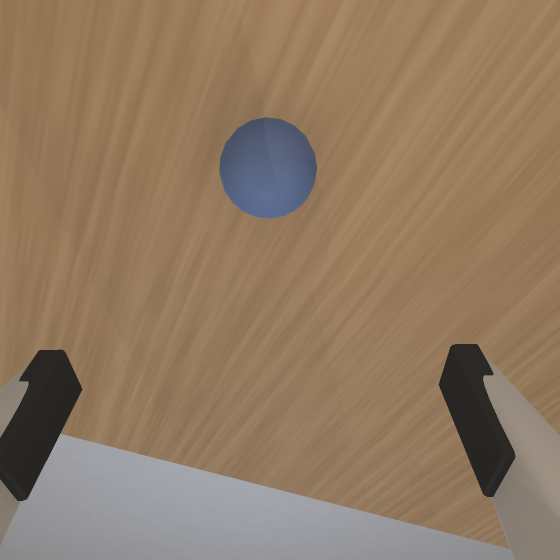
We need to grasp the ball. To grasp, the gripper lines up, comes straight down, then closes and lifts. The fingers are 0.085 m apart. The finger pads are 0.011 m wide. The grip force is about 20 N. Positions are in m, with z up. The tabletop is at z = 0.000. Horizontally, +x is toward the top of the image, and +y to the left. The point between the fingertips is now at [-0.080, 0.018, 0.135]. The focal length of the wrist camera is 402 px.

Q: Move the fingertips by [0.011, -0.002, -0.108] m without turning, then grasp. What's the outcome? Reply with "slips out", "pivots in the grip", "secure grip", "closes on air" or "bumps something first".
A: secure grip

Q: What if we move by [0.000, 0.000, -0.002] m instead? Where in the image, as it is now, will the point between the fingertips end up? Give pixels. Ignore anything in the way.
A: [258, 360]

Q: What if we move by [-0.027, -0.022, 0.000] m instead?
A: [343, 436]
